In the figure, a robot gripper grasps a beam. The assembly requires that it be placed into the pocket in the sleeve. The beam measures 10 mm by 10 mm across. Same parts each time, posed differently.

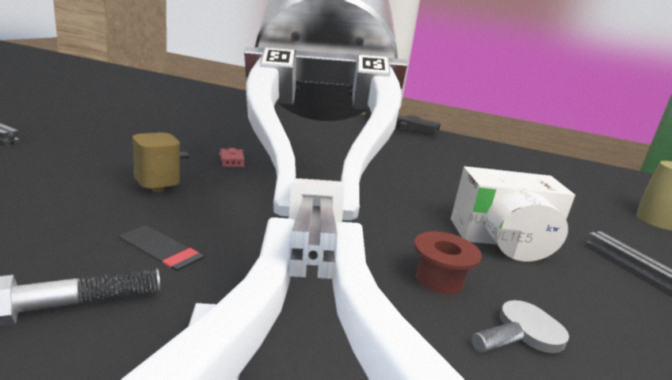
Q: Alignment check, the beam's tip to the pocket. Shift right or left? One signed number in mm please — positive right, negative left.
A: 0
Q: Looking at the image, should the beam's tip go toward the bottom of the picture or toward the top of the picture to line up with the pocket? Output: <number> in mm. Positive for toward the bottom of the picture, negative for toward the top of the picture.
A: 0
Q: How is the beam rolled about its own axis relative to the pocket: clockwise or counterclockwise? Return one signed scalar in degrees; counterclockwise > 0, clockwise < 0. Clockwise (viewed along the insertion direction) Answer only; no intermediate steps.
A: 0
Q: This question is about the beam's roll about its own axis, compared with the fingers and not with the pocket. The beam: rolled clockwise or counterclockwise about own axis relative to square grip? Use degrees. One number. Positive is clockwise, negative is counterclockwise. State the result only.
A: 0
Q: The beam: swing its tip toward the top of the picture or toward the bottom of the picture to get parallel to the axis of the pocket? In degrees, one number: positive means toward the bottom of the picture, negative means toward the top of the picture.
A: 0
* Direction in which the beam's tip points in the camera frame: [-0.03, -0.10, 0.99]

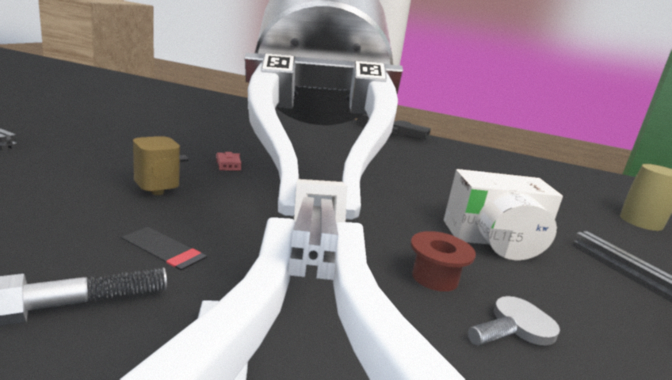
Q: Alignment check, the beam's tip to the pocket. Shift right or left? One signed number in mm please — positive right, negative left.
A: 2
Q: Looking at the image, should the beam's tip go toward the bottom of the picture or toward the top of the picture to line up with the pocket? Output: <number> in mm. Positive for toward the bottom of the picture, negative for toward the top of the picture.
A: 0
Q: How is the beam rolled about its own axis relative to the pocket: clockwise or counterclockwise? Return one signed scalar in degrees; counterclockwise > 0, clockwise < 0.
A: -3
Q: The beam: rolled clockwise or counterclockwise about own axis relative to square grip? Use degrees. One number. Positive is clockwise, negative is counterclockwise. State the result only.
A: 3
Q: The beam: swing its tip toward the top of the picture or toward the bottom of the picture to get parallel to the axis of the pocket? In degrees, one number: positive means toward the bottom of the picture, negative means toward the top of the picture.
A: 1
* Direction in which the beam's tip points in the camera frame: [-0.03, -0.10, 0.99]
